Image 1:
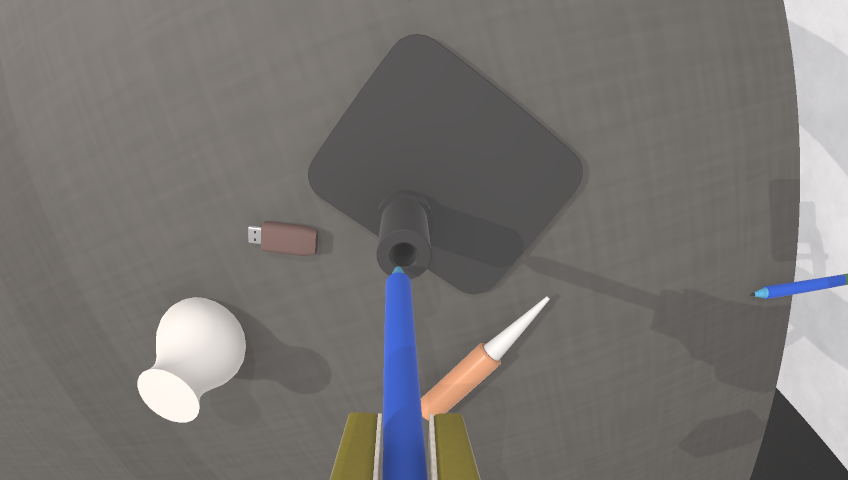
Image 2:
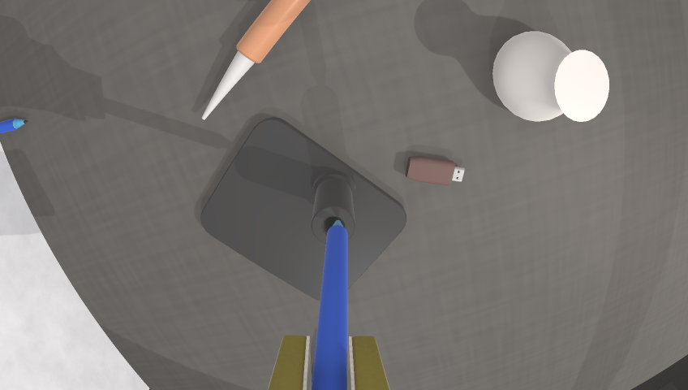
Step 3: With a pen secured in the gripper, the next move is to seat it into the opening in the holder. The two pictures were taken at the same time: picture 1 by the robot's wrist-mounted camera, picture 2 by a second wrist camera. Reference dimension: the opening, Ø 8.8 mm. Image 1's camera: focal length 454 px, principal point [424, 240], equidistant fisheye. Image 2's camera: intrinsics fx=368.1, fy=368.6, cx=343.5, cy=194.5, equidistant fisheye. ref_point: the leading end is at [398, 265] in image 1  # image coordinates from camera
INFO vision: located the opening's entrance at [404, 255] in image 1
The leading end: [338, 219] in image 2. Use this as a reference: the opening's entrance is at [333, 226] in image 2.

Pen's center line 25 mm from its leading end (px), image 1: [398, 301]
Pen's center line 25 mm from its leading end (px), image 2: [336, 248]
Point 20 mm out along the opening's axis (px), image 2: [332, 250]
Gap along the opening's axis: 0.2 mm
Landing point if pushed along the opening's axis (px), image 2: [338, 219]
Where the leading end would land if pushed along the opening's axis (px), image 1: [398, 265]
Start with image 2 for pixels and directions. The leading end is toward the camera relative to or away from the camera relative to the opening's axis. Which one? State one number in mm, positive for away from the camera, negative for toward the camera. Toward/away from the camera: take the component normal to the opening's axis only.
-3.6
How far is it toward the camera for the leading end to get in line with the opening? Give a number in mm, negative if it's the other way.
-3.6
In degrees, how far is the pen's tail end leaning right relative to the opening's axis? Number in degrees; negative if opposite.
-1
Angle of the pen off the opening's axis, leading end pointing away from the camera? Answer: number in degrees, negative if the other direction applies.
0
